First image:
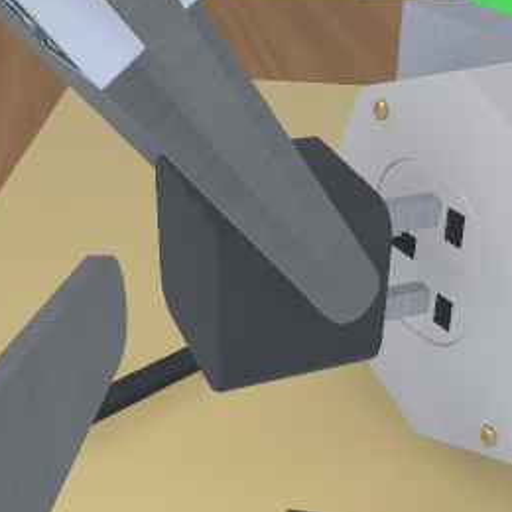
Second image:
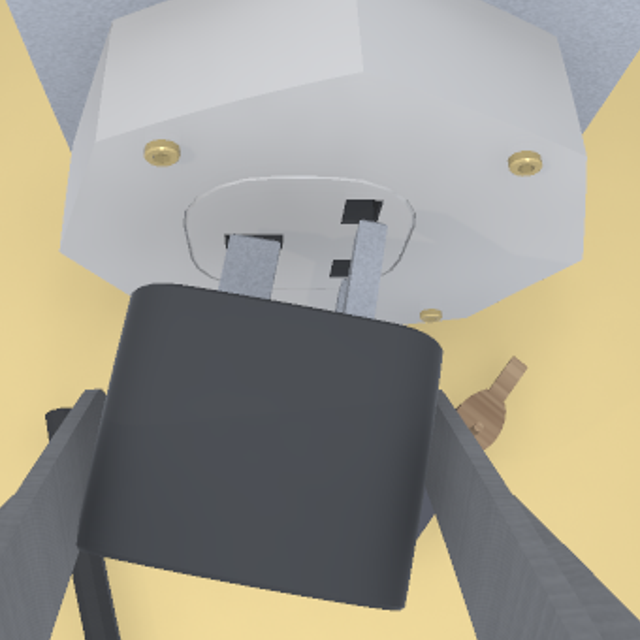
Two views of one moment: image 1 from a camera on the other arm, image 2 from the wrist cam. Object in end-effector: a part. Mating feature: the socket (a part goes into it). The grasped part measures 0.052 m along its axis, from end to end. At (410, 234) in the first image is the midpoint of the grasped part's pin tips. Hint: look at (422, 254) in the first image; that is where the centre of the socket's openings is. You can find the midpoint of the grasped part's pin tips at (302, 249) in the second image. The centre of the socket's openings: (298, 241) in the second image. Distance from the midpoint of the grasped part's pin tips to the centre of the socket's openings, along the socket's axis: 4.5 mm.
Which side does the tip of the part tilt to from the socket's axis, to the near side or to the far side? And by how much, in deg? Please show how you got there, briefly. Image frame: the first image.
If it were straight, the part would be seen about 54° from end-on
It's seen about 63° from end-on
Its back end leans 63 - 54 = 9° to the far side, so its tip points to the near side
Answer: Near side, 9°

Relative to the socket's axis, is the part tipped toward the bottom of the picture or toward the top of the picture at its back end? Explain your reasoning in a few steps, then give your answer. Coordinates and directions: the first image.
Tip at (410, 234)
50 mm back along its center line: (197, 269)
If it were straight, that would be at (215, 289)
The difference has a component of 24.5 px toward the top of the picture
At about 4.96 px/mm, that's 24.5 / 4.96 = 4.9 mm
Its back end leans asin(4.9 / 50) = 6° that way, so its tip points toward the bottom of the picture
Answer: Up

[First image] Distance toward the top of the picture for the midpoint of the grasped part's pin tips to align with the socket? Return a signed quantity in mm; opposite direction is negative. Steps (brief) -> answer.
Tip at (410, 234), socket at (422, 254)
Gap along the axis ≈ 4.5 mm
Pushed straight in, it lands at (425, 230)
Its miss has a component of 21.6 px toward the top of the picture
Scale that way ≈ 4.31 px/mm
Offset = 21.6 / 4.31 = 5.0 mm
Answer: -5.0

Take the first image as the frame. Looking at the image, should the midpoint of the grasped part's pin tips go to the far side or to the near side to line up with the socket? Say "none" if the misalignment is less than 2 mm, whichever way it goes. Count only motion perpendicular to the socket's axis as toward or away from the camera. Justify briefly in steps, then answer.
The first image: tip at (410, 234), socket at (422, 254)
The second image: tip at (302, 249), socket at (298, 241)
Let g be the gap along the axis, d the offset away from the first image's camera, and s the offset downward in the first image
s ≈ -5.0 mm
In the first image it looks 1.3 mm out along the axis: 0.8 g + 0.6 d + 0.01 s = 1.3
In the second image it looks 0.6 mm across the axis (right is positive): -0.85 d + 0.52 s = 0.6
Solving: g = 4.5 mm, d = -3.8 mm
Answer: Far side

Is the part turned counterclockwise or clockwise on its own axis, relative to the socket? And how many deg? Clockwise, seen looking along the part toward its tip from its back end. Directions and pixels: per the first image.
Clockwise, 1°
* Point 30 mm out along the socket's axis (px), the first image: (315, 285)
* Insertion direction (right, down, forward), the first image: [0.79, -0.26, 0.55]
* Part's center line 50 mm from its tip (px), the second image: (242, 564)
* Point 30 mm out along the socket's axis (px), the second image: (300, 413)
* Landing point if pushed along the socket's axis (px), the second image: (301, 224)
